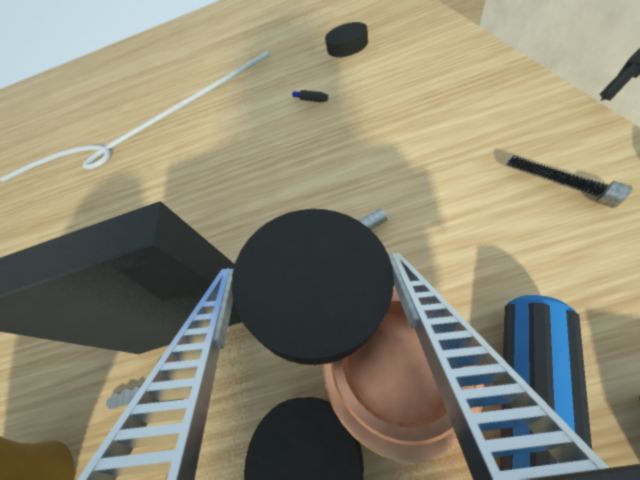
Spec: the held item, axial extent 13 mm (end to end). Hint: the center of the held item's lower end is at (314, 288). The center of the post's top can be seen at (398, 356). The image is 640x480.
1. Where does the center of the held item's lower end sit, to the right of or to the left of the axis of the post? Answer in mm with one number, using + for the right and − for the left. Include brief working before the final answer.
Bottom at (314, 288), post at (398, 356)
Gap along the axis ≈ 11.4 mm
Pushed straight on, it lands at (321, 298)
Its miss has a component of 72.0 px to the left
Scale that way ≈ 2.9 px/mm
Offset = 72.0 / 2.9 = 24.8 mm
Answer: -24.8
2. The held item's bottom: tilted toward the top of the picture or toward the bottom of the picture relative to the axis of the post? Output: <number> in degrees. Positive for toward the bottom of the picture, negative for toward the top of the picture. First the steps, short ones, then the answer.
Bottom at (314, 288)
10 mm back along its center line: (313, 275)
If it were straight, that would be at (306, 276)
The difference has a component of 0.7 px toward the top of the picture
At about 3.03 px/mm, that's 0.7 / 3.03 = 0.2 mm
Its top leans asin(0.2 / 10) = 1° that way, so its bottom points toward the bottom of the picture
Answer: 1
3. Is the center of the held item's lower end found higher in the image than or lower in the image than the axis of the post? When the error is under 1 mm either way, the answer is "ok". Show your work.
Bottom at (314, 288), post at (398, 356)
Gap along the axis ≈ 11.4 mm
Pushed straight on, it lands at (321, 298)
Its miss has a component of 61.6 px toward the top of the picture
Scale that way ≈ 2.98 px/mm
Offset = 61.6 / 2.98 = 20.7 mm
Answer: higher
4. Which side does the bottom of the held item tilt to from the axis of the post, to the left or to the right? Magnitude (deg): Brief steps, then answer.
Bottom at (314, 288)
10 mm back along its center line: (313, 275)
If it were straight, that would be at (306, 276)
The difference has a component of 6.7 px to the right
At about 3.16 px/mm, that's 6.7 / 3.16 = 2.1 mm
Its top leans asin(2.1 / 10) = 12° that way, so its bottom points to the left
Answer: 12 degrees left
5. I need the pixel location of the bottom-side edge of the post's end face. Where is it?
(410, 441)
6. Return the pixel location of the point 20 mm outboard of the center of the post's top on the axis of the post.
(400, 346)
